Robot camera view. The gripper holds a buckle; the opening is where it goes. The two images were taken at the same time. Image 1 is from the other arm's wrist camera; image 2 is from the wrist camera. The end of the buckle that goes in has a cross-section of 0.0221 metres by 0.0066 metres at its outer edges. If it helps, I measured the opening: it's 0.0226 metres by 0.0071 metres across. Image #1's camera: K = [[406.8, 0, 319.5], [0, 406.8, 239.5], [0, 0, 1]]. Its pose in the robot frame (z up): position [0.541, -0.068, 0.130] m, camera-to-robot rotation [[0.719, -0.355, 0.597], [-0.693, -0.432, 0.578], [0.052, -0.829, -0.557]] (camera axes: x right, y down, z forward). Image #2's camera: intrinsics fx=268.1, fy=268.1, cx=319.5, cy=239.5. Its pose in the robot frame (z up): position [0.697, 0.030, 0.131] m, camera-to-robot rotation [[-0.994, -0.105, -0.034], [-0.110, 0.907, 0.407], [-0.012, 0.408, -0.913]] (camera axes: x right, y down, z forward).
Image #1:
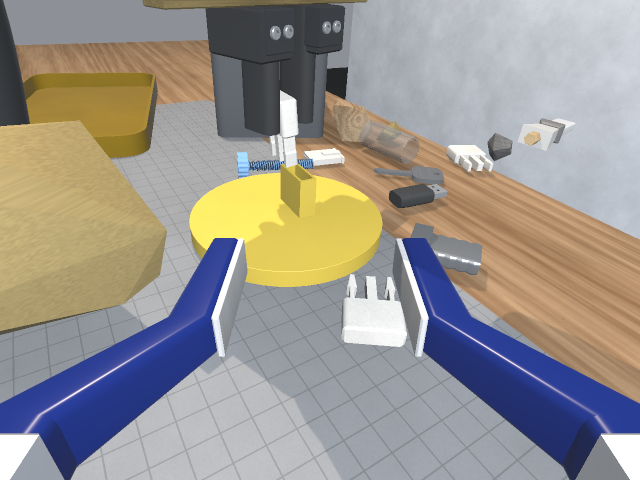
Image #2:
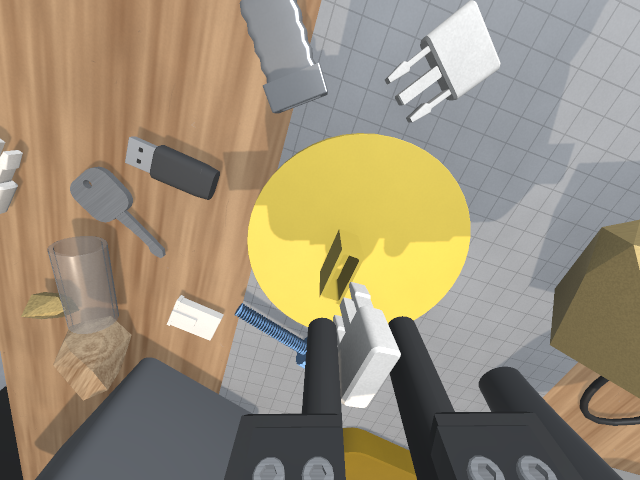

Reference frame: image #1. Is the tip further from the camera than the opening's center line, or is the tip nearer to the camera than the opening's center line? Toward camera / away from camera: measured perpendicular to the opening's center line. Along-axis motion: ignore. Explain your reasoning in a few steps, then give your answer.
Image #1: tip at x=283, y=159, opening at x=298, y=171
Image #2: tip at x=348, y=302, opening at x=341, y=278
Let g be the gap along the axis, d the offset away from image #1's camera, and s the offset to the right in image #1
s ≈ -8.1 mm
In image #1 it looks 6.2 mm out along the axis: 0.91 g + 0.41 d + 0.01 s = 6.2
In image #2 it looks 1.9 mm across the axis (right is positive): -0.81 d - 0.58 s = 1.9
Solving: g = 5.3 mm, d = 3.5 mm
Final answer: Further

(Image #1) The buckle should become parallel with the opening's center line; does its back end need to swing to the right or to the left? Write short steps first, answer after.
Tip at x=283, y=159
20 mm back along its center line: x=280, y=125
If it were straight, that would be at x=284, y=124
The difference has a component of 3.4 px to the left
At about 1.89 px/mm, that's 3.4 / 1.89 = 1.8 mm
Its back end leans asin(1.8 / 20) = 5° that way, so its tip points to the right
Final answer: Right

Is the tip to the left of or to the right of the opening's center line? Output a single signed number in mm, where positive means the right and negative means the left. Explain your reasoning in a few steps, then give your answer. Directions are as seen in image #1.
Tip at x=283, y=159, opening at x=298, y=171
Gap along the axis ≈ 5.3 mm
Pushed straight in, it lands at x=283, y=168
Its miss has a component of 14.3 px to the left
Scale that way ≈ 1.77 px/mm
Offset = 14.3 / 1.77 = 8.1 mm
Final answer: -8.1

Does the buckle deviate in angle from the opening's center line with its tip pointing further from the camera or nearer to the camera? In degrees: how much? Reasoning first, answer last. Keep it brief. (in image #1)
If it were straight, the buckle would be seen about 67° from end-on
It's seen about 65° from end-on
Its back end leans 67 - 65 = 2° nearer to the camera, so its tip points further from the camera
Final answer: 2° further

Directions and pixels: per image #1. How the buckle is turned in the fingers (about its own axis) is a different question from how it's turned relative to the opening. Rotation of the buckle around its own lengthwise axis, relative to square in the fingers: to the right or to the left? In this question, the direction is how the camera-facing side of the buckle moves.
Left
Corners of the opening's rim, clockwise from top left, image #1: x=283, y=164, x=294, y=162, x=313, y=178, x=301, y=180
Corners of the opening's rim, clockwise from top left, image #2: x=343, y=253, x=360, y=259, x=338, y=301, x=323, y=296
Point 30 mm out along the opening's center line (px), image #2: x=346, y=329
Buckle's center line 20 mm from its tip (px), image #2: x=358, y=339
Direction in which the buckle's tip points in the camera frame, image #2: [-0.08, -0.44, 0.89]
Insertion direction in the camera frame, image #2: [0.01, -0.41, 0.91]
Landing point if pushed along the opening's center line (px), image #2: x=347, y=294

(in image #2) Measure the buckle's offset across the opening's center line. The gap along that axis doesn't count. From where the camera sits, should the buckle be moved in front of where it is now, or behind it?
in front

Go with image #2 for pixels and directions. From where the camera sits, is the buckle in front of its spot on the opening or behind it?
behind
